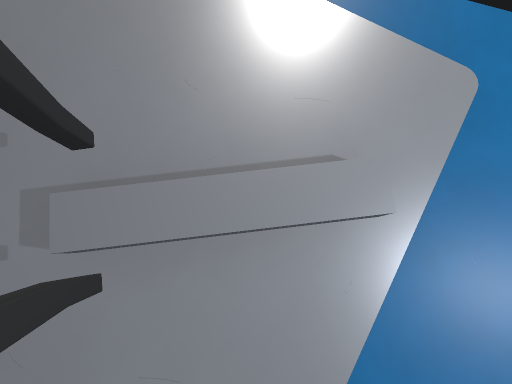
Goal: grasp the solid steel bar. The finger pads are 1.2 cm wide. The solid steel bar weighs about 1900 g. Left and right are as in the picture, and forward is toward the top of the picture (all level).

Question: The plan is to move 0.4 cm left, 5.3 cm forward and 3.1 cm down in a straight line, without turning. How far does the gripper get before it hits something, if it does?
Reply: All the way
